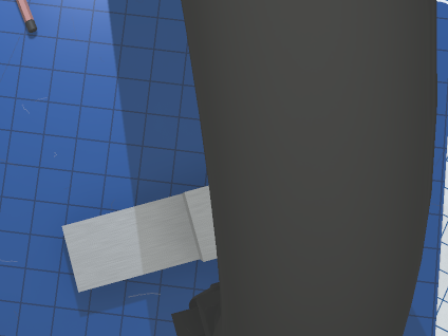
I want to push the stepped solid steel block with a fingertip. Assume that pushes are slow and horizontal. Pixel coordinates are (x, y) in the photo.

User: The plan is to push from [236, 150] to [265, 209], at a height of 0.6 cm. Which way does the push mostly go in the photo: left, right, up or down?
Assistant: down

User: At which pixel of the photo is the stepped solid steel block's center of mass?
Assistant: [195, 225]

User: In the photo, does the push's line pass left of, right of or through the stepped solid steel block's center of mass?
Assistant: Right of it

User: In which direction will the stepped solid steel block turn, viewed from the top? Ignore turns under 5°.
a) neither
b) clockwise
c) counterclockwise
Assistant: b
